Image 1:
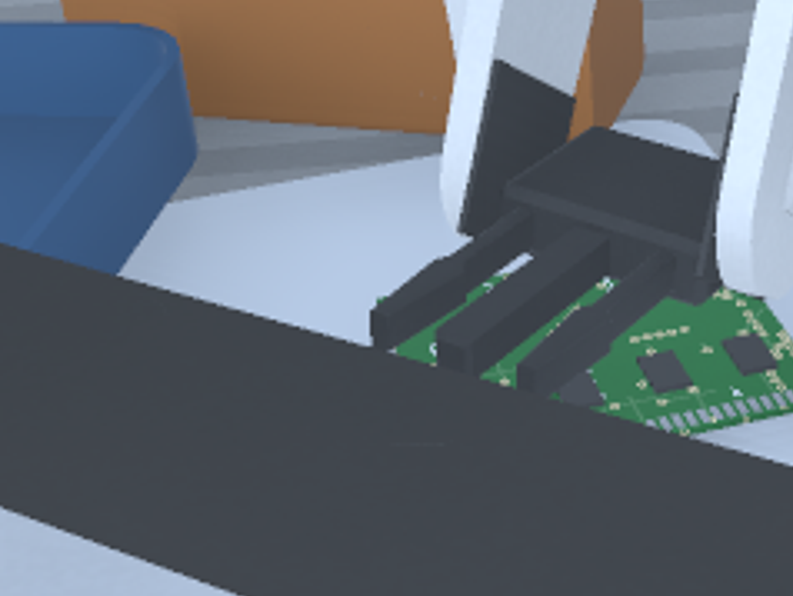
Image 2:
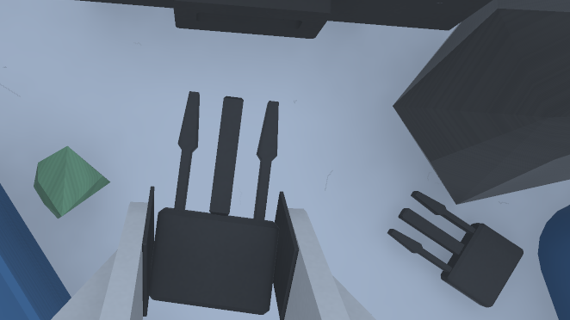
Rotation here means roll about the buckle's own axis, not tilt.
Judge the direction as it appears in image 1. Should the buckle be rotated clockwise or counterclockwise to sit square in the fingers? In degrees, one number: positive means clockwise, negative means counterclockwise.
-5
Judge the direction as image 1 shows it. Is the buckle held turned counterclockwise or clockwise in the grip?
Clockwise
